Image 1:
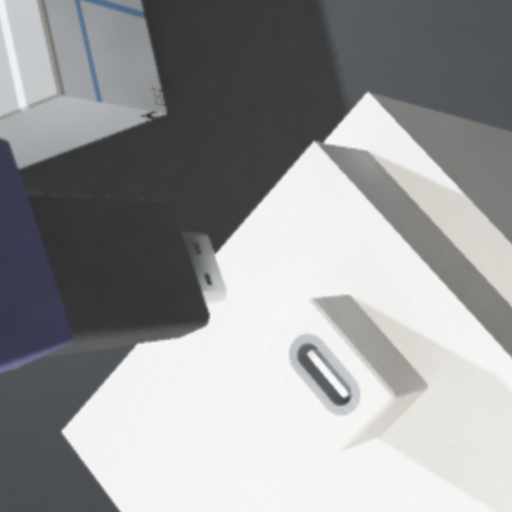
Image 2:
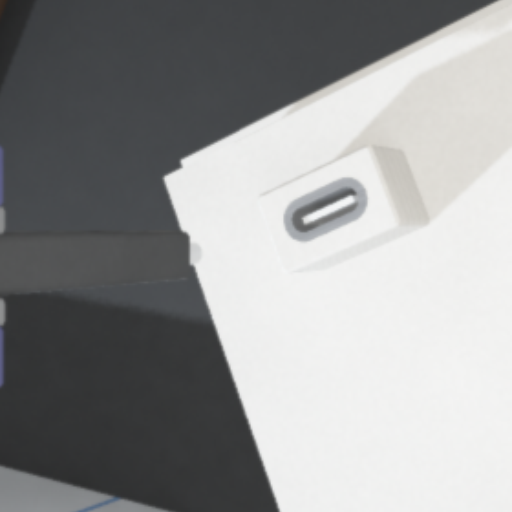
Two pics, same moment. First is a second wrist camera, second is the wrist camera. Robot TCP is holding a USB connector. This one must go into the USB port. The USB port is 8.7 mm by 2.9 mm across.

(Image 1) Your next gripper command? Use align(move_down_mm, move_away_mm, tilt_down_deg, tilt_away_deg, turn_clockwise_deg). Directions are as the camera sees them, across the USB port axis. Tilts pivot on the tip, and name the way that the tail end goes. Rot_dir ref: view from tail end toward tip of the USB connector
align(13.6, -8.4, 0, 0, -22)
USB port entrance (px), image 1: [324, 374]
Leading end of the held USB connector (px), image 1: [210, 267]
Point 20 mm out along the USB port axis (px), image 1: [231, 395]
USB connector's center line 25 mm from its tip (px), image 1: [61, 273]
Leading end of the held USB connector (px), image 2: [171, 252]
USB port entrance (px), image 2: [325, 209]
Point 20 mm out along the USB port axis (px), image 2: [237, 207]
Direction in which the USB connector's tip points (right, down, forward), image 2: [0.40, 0.00, 0.92]
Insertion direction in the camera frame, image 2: [0.40, 0.00, 0.92]
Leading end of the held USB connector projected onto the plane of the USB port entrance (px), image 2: [207, 251]
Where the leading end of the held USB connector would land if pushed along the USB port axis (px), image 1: [246, 266]

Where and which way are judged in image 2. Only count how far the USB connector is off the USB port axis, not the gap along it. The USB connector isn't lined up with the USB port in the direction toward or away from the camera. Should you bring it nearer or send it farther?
Nearer

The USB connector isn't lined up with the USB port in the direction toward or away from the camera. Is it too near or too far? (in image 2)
Too far
